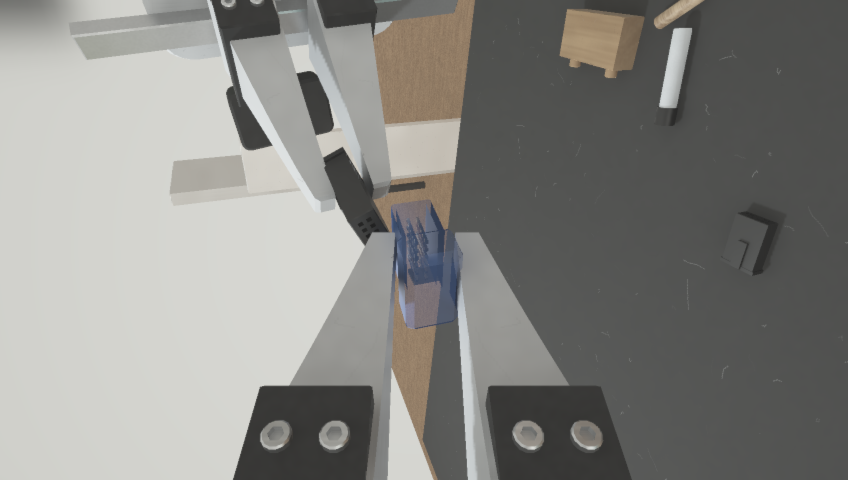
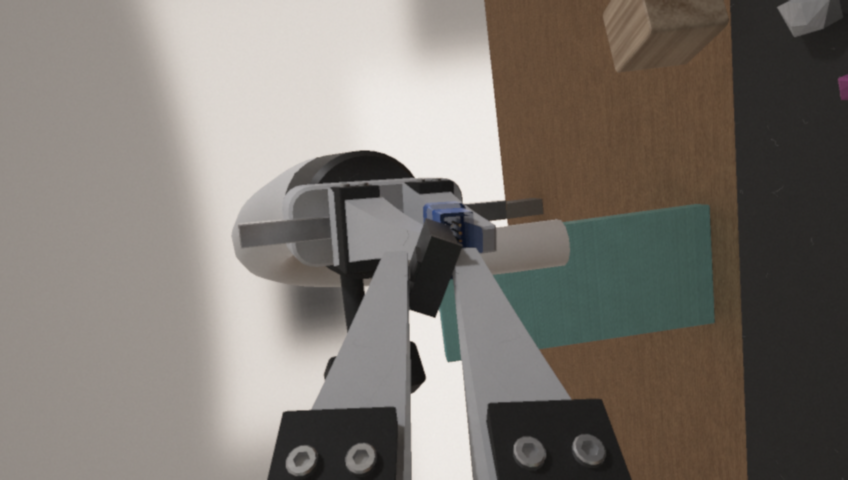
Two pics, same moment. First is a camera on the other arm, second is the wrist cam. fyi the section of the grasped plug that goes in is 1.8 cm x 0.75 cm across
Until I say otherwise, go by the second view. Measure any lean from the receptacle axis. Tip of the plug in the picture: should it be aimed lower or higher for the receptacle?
lower
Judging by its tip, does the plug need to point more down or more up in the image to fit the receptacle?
down
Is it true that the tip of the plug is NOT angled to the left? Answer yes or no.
yes
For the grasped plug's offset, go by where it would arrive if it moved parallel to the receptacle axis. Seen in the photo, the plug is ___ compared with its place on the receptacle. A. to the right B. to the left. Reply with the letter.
B
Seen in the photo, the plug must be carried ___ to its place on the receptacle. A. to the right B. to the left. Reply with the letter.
A
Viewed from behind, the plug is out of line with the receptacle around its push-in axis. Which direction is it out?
Clockwise
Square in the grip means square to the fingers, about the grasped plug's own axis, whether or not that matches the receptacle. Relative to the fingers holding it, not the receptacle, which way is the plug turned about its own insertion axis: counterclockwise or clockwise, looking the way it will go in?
Clockwise
